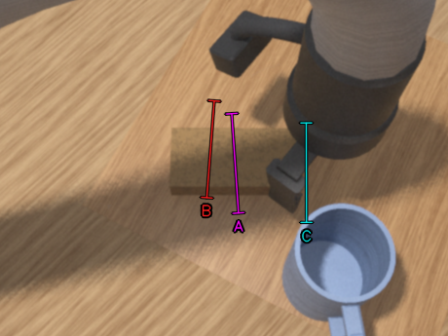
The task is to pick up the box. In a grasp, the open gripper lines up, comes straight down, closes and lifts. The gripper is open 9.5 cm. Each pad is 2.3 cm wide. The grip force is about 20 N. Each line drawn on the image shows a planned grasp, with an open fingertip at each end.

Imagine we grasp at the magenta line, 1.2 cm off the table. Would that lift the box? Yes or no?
Yes
